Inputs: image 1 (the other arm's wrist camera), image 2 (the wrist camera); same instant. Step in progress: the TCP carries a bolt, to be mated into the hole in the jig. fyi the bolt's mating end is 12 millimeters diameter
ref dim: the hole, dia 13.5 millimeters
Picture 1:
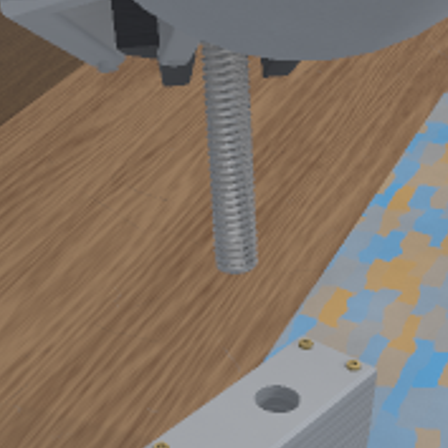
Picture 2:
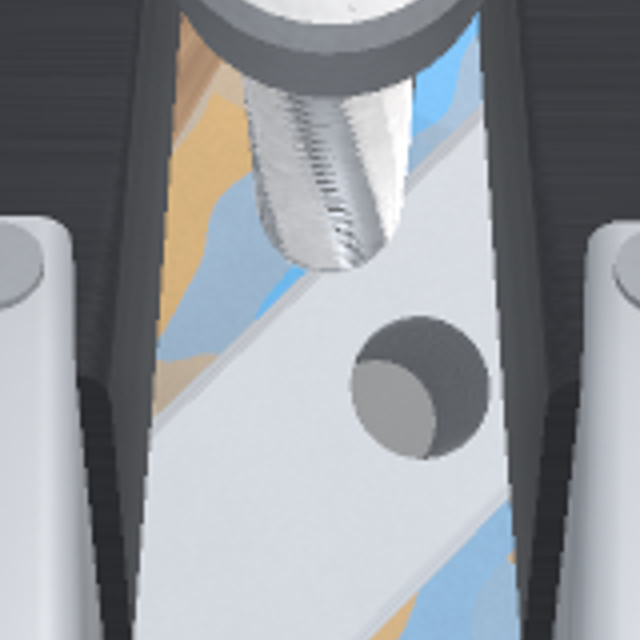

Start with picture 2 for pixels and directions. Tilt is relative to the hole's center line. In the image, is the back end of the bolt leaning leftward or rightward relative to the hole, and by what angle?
Leftward, 4.2°
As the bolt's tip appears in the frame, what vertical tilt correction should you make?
Tip tilted up
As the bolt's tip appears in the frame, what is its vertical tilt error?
Tip tilted down
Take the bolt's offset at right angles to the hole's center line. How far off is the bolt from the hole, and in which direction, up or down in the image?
11.4 mm up
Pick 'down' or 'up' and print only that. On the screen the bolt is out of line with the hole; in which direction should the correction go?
down
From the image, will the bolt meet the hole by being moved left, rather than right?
No
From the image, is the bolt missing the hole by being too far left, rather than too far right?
Yes
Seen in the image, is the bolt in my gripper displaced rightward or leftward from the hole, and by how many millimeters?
Leftward, 11.7 mm
